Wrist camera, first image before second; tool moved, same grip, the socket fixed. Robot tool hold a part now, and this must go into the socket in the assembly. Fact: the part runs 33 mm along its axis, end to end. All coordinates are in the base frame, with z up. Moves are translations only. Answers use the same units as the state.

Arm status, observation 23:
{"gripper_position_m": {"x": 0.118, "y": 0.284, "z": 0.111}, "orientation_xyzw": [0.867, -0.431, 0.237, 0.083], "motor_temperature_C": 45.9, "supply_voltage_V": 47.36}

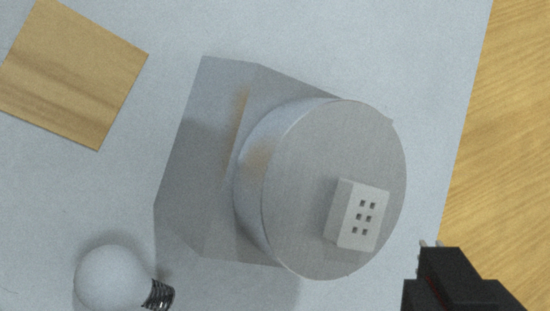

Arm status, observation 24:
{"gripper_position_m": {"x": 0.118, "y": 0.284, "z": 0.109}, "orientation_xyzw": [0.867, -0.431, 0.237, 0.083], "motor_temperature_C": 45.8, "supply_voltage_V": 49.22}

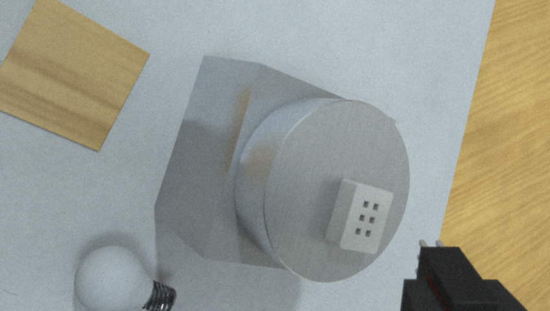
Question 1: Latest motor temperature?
45.8 C
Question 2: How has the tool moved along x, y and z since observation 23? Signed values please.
{"x": 0.000, "y": 0.000, "z": -0.002}
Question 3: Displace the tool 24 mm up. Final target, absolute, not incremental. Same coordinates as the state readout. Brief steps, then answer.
Now at {"x": 0.118, "y": 0.284, "z": 0.109}
Move by {"x": 0.000, "y": 0.000, "z": 0.024}
x: 0.118 + 0.000 = 0.118
y: 0.284 + 0.000 = 0.284
z: 0.109 + 0.024 = 0.133
Final answer: {"x": 0.118, "y": 0.284, "z": 0.133}
